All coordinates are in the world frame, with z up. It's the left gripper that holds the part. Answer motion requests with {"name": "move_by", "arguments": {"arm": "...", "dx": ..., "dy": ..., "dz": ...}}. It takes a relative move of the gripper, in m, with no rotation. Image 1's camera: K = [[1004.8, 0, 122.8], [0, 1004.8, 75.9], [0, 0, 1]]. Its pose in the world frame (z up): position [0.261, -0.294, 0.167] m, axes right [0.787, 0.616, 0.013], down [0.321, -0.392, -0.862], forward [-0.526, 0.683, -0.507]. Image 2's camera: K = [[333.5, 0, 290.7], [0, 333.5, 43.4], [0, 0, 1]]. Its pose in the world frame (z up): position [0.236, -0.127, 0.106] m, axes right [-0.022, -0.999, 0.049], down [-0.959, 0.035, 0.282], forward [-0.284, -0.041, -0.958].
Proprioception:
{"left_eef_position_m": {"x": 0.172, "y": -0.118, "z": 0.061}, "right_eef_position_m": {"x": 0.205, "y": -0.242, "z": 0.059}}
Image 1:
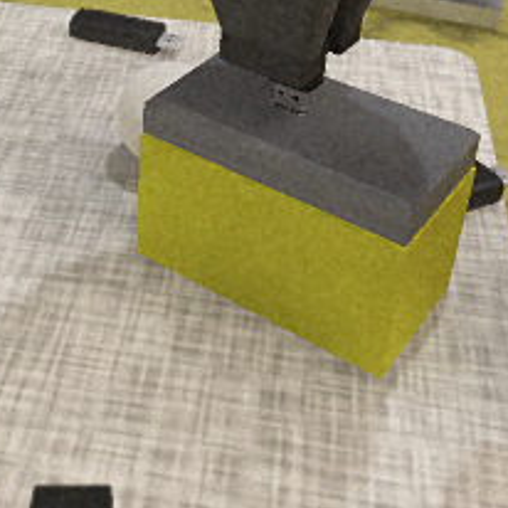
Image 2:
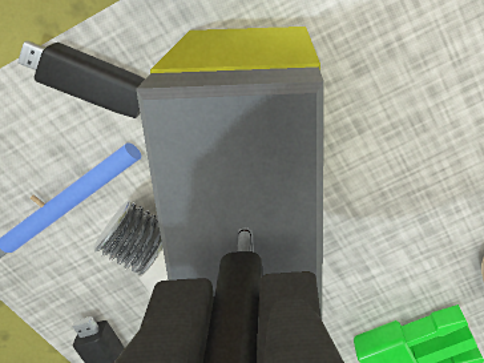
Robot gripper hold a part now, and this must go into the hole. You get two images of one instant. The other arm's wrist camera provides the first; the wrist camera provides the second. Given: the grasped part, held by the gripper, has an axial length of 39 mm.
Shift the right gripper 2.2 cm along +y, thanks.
{"name": "move_by", "arguments": {"arm": "right", "dx": 0.000, "dy": 0.022, "dz": 0.000}}
